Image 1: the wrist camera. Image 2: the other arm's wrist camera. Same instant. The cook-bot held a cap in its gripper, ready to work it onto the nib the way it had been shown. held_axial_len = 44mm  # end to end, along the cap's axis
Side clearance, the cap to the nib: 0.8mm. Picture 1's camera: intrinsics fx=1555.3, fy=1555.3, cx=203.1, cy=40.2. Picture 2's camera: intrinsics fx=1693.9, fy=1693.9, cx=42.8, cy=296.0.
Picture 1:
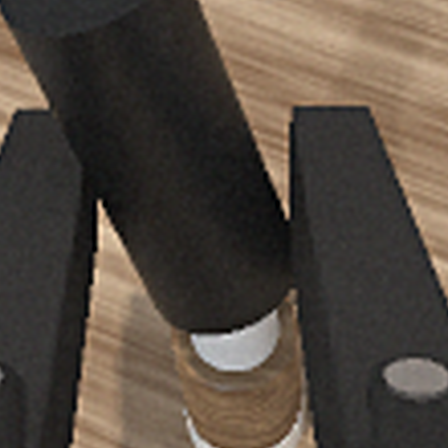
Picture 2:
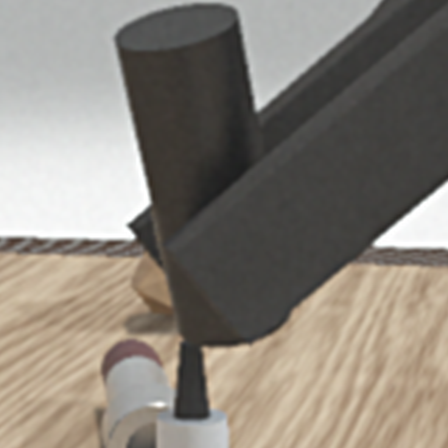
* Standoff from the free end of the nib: 2.9 mm
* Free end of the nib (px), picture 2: [190, 342]
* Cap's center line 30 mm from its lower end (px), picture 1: [136, 81]
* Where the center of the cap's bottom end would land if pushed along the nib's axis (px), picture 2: [234, 339]
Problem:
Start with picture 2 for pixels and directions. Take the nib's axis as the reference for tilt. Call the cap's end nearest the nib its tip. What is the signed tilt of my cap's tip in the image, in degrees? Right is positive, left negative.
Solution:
9.6°
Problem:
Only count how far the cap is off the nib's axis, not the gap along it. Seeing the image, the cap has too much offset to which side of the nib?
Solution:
The right
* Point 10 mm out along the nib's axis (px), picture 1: [217, 187]
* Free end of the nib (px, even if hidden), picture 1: [222, 230]
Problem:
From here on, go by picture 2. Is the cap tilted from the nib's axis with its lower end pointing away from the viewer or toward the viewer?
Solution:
Away
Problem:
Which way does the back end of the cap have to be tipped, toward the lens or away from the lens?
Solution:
Away from the lens
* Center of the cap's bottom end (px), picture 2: [234, 319]
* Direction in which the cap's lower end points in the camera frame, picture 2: [0.22, 0.87, 0.44]
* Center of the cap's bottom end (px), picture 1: [225, 272]
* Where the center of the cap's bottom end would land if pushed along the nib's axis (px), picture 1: [226, 284]
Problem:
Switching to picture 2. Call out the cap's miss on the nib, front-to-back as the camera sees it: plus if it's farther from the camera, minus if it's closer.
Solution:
+1.8 mm
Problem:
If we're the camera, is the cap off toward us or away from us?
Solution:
away from us
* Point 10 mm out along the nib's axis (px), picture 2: [189, 273]
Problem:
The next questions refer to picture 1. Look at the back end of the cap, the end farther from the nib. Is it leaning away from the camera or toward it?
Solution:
Away
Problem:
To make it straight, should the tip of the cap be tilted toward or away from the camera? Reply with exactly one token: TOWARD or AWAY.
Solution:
AWAY
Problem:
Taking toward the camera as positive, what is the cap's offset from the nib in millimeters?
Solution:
6.5 mm
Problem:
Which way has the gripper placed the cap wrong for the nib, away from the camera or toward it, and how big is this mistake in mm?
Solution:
Toward the camera, 6.5 mm.
